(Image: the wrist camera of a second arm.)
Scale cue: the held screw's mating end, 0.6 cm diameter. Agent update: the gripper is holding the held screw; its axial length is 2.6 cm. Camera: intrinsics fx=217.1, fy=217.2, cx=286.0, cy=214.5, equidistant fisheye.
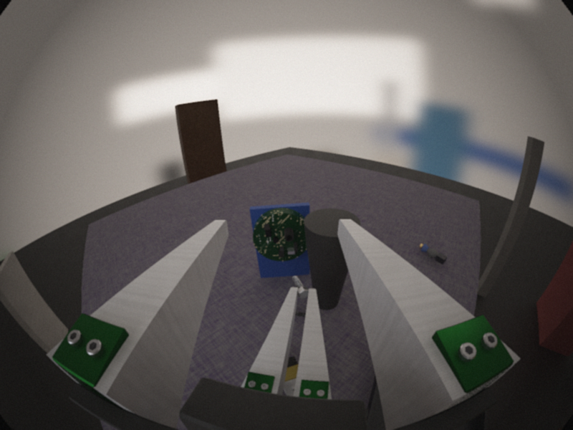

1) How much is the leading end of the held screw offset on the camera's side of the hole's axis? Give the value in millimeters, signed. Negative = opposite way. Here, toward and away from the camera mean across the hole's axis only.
-4
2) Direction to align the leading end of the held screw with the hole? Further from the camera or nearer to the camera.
Nearer
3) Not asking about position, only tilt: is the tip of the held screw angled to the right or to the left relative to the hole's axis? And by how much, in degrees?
Left, 14°
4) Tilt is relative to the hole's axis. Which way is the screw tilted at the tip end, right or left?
Left
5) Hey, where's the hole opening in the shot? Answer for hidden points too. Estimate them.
(289, 238)
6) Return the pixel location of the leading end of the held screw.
(295, 278)
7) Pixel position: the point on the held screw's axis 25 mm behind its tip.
(304, 293)
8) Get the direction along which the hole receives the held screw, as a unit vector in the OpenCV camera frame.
[-0.05, -0.46, 0.88]
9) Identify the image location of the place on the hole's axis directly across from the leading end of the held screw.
(293, 274)
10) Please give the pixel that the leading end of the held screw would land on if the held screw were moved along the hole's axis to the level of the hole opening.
(290, 241)
